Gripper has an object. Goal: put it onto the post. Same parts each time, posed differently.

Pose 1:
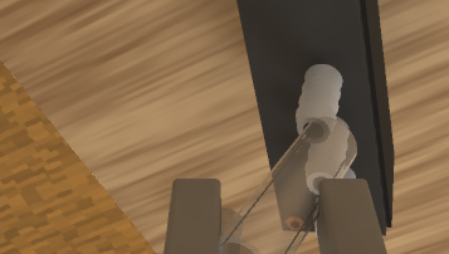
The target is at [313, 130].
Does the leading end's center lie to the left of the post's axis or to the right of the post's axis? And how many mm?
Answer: right, 5.1 mm
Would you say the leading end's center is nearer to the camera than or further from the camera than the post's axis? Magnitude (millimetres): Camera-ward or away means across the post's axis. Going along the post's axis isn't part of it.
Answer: further, 0.6 mm
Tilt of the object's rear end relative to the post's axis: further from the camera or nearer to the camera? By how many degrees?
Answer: nearer, 6°
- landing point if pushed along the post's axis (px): [331, 136]
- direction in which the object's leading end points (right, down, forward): [0.48, -0.27, 0.83]

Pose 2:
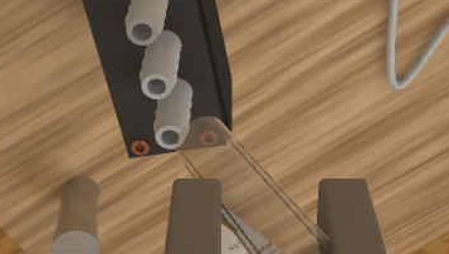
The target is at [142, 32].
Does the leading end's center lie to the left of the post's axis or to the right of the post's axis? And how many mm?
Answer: right, 20.6 mm
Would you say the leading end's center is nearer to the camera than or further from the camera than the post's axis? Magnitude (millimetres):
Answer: further, 17.8 mm
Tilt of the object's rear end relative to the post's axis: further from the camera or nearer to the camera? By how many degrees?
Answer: nearer, 10°
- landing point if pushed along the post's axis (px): [204, 92]
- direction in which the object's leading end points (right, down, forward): [-0.47, -0.28, 0.84]

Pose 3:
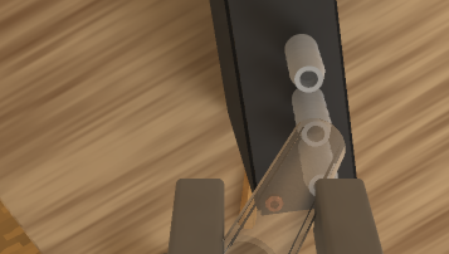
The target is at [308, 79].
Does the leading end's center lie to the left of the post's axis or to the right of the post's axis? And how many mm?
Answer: left, 1.7 mm
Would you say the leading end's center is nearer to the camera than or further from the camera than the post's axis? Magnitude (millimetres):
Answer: further, 5.2 mm
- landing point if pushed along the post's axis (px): [307, 95]
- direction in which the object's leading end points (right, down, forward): [0.39, -0.24, 0.89]

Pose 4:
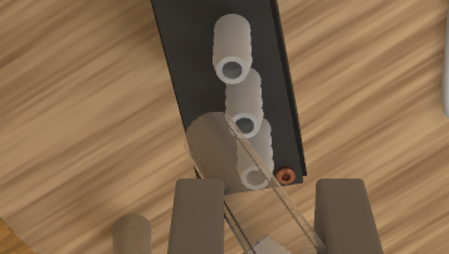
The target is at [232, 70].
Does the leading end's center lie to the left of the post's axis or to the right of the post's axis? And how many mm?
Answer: left, 5.8 mm
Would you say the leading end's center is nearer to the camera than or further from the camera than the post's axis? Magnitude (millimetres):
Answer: further, 12.8 mm
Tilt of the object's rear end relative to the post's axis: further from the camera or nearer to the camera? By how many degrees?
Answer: nearer, 1°
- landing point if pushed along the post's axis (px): [210, 108]
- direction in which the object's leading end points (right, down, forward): [-0.40, -0.33, 0.85]

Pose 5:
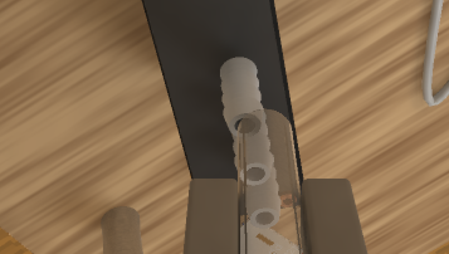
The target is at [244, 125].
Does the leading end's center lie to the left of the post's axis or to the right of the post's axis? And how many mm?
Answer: right, 5.1 mm
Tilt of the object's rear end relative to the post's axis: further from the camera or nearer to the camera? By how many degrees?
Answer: nearer, 9°
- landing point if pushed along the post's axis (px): [263, 124]
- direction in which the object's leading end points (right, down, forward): [0.00, -0.34, 0.94]
